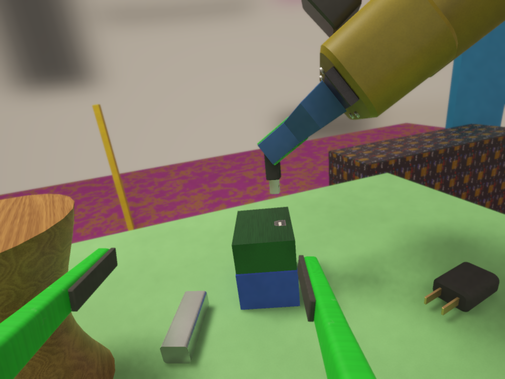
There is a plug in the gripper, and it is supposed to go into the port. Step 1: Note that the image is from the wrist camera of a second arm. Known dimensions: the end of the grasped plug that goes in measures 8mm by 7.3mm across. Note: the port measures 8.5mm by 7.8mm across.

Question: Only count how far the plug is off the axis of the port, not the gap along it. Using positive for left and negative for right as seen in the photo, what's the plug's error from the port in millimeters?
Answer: +2 mm
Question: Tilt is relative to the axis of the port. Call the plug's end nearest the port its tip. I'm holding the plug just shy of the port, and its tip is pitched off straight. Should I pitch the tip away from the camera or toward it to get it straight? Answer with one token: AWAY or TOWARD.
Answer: AWAY
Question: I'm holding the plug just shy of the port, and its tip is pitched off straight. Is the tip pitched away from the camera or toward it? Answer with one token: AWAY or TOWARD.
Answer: TOWARD
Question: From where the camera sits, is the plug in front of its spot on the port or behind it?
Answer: behind
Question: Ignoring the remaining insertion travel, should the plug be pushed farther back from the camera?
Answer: No.
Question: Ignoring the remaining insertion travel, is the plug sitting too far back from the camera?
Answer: Yes.
